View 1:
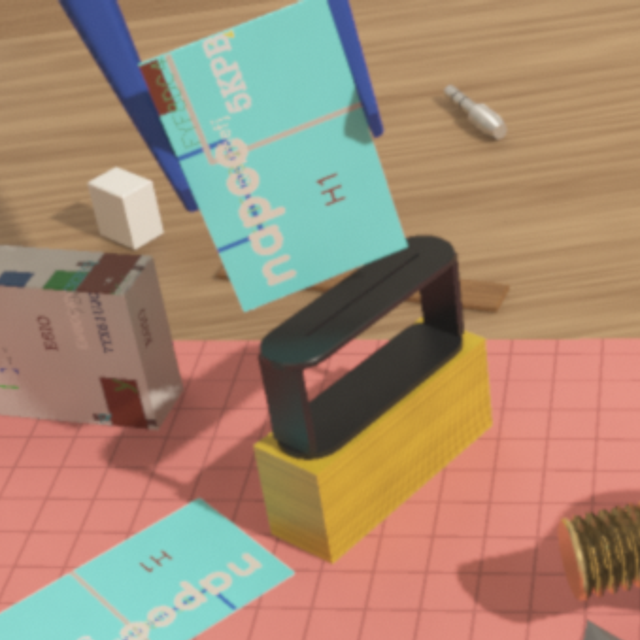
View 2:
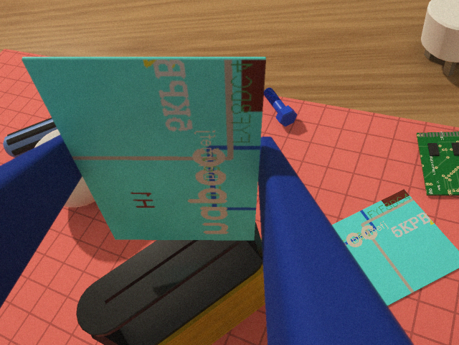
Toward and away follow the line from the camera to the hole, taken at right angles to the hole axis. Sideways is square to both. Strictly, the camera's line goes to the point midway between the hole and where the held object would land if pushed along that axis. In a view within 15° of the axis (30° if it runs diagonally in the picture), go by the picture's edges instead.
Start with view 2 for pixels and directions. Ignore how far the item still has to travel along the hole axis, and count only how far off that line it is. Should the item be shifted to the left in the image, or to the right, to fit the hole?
It should be shifted to the left.
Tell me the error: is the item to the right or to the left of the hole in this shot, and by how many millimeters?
To the right, 11.9 millimeters
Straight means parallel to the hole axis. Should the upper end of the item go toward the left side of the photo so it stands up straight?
Yes
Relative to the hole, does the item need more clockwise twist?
No.
